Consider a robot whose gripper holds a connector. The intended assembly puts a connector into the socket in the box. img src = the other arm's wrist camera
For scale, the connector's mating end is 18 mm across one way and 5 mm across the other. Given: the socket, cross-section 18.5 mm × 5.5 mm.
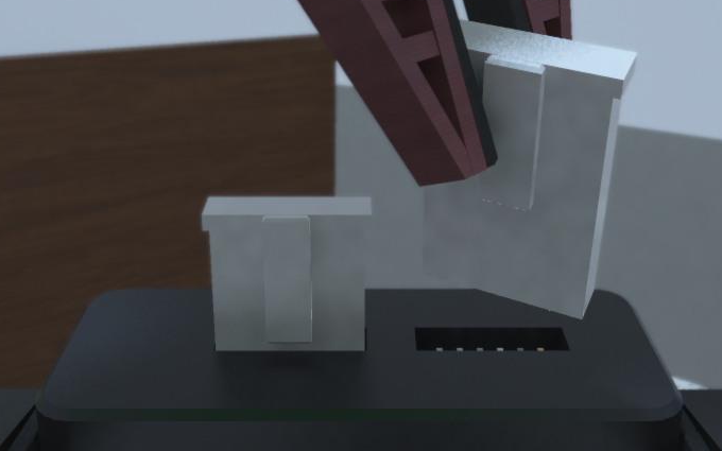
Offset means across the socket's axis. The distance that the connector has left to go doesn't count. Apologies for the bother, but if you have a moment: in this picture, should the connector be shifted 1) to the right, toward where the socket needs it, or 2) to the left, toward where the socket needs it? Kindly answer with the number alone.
2

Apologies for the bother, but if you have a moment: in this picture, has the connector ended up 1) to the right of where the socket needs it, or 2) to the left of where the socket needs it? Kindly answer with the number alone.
1

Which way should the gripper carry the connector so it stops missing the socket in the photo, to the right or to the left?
It should carry it to the left.

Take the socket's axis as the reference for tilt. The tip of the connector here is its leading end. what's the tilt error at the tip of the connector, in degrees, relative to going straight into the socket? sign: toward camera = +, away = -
-14°

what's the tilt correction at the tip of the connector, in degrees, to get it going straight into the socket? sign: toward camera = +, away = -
+14°

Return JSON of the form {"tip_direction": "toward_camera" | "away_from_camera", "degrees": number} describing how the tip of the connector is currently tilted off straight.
{"tip_direction": "away_from_camera", "degrees": 14}

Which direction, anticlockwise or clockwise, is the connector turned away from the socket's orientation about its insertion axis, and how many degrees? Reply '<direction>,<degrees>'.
clockwise,25

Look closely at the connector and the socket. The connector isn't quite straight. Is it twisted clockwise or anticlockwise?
clockwise

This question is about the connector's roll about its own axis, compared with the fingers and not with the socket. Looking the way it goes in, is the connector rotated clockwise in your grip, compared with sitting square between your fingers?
No

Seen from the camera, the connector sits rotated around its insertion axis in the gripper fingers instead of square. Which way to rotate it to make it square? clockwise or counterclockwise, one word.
clockwise

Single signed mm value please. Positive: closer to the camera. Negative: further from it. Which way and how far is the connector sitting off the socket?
9.5

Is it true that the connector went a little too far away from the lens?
No
